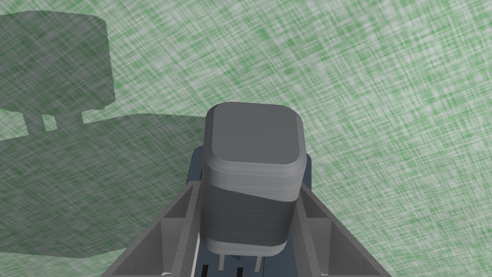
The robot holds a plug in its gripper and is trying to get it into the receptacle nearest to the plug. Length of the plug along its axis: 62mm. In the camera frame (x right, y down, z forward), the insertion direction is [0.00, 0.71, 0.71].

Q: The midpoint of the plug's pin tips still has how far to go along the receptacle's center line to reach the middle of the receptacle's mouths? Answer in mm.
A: 2.9 mm
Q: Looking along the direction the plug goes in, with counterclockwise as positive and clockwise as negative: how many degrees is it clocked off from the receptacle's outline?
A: 5°
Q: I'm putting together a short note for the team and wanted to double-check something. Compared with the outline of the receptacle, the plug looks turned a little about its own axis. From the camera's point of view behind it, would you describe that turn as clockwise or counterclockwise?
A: Counterclockwise
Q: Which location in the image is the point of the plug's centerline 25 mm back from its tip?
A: [244, 210]
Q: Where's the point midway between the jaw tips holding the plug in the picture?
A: [246, 203]
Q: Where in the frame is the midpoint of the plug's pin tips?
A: [239, 251]
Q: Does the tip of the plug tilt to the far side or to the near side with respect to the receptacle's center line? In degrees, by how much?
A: 0°
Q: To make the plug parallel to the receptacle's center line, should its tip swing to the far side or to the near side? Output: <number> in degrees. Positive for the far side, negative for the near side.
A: 0
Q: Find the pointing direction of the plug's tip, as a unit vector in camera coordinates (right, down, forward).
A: [-0.09, 0.70, 0.71]
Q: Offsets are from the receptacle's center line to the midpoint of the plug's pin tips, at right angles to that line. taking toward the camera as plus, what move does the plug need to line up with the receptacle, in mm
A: +2.2 mm
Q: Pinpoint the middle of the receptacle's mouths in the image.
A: [223, 261]
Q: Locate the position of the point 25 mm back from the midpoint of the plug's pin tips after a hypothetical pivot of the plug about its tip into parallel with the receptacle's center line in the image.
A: [238, 210]
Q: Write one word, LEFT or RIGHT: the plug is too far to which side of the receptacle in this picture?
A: RIGHT
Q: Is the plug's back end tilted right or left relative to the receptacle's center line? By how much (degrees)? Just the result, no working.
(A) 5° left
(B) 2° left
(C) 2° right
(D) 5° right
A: D
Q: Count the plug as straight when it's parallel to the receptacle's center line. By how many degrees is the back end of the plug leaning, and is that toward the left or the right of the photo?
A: 5°, toward the right.
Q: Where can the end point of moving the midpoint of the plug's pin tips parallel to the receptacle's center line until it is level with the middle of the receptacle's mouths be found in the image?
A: [239, 255]
